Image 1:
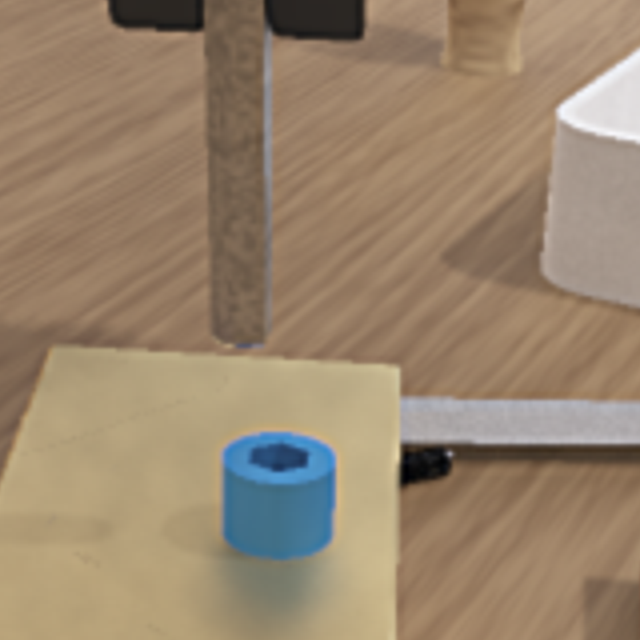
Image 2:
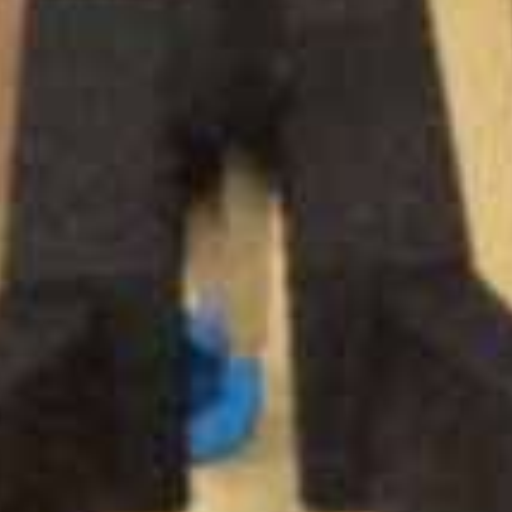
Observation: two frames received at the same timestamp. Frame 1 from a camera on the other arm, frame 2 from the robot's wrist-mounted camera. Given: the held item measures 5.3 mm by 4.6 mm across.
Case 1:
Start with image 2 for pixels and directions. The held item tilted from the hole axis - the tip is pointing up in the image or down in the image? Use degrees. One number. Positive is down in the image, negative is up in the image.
1
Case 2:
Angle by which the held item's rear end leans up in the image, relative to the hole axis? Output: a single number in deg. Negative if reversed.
1
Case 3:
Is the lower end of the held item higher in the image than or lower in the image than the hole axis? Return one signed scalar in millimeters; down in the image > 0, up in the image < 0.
-1.0
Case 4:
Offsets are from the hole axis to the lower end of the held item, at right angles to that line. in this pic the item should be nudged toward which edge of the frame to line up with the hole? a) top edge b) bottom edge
b
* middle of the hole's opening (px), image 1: (279, 457)
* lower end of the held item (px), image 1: (241, 337)
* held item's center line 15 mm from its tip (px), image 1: (239, 156)
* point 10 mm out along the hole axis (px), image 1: (281, 348)
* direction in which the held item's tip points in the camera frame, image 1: [-0.05, 0.79, 0.61]
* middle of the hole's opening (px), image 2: (191, 379)
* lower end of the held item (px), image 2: (234, 326)
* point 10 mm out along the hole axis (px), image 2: (185, 346)
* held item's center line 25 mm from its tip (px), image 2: (231, 205)
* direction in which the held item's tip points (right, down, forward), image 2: [0.10, 0.32, 0.94]
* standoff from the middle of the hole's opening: 11.1 mm
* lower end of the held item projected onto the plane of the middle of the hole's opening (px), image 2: (238, 363)
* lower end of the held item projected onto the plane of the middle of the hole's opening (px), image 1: (240, 460)
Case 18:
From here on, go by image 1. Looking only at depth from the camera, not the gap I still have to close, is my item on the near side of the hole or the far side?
It's on the near side.
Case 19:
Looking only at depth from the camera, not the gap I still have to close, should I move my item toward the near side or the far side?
Toward the far side.
